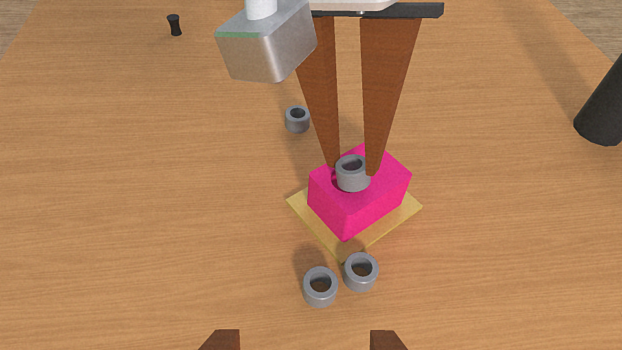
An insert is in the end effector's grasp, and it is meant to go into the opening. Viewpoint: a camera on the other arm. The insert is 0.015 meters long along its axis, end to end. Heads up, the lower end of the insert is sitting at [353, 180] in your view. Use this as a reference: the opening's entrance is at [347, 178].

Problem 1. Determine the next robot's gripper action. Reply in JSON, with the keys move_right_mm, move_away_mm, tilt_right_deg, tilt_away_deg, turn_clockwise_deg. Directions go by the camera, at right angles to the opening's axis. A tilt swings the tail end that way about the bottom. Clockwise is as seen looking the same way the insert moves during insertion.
{"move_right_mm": -4.6, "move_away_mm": 5.1, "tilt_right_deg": 14, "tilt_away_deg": -8, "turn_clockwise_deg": 0}
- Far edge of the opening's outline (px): [350, 165]
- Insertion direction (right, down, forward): [-0.05, 0.64, 0.77]
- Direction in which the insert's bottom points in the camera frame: [0.16, 0.77, 0.62]
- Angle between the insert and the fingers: 7.1°
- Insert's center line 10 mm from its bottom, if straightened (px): [355, 171]
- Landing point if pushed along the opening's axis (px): [353, 184]
